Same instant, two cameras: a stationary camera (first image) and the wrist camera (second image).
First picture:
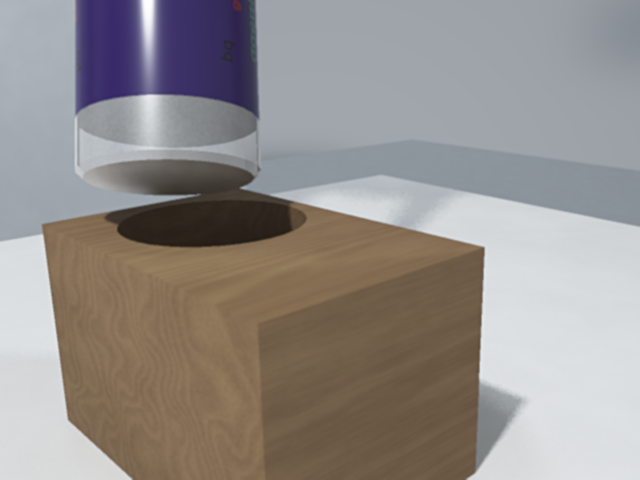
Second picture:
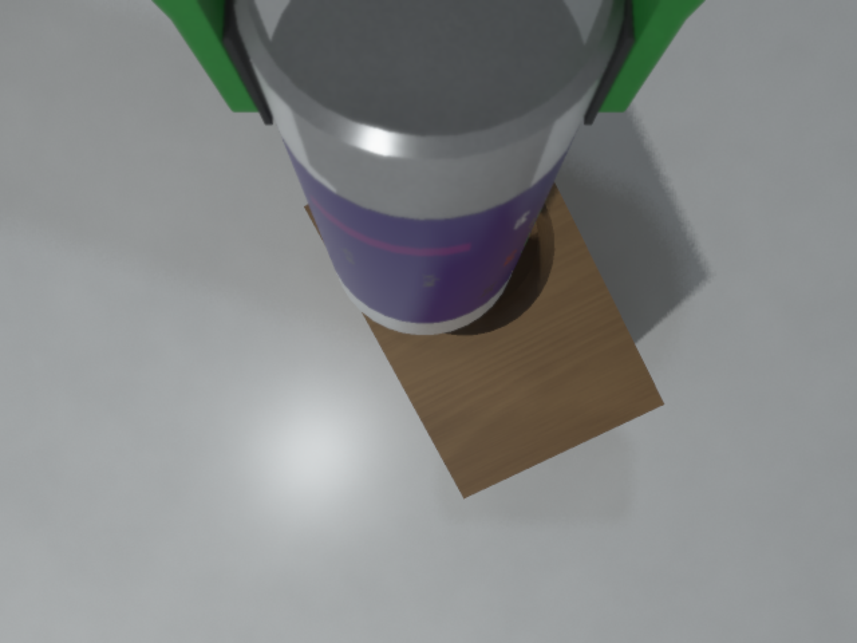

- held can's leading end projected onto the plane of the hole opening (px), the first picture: (173, 223)
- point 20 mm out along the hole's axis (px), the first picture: (208, 152)
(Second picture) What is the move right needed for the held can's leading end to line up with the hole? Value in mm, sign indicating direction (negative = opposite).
+11.2
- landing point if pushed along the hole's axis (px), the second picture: (426, 245)
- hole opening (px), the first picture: (213, 220)
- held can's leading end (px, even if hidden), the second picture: (423, 248)
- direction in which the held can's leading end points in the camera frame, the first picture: [0.04, 0.99, -0.13]
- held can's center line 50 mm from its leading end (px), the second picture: (425, 168)
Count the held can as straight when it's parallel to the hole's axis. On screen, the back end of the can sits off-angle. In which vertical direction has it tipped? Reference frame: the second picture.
Up
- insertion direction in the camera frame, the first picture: [0.02, 0.96, 0.27]
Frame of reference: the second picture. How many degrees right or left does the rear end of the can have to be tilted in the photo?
4° left.
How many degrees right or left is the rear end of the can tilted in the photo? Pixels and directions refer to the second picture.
4° right.
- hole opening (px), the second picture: (464, 247)
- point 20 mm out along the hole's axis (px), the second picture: (463, 251)
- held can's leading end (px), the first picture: (170, 179)
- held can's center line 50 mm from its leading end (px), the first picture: (168, 11)
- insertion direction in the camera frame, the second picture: [0.06, -0.17, 0.98]
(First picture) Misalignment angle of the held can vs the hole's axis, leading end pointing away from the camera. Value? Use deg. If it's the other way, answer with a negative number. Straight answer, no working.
-23
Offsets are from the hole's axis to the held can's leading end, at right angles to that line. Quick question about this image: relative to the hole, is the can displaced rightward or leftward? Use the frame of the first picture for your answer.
It's displaced leftward.
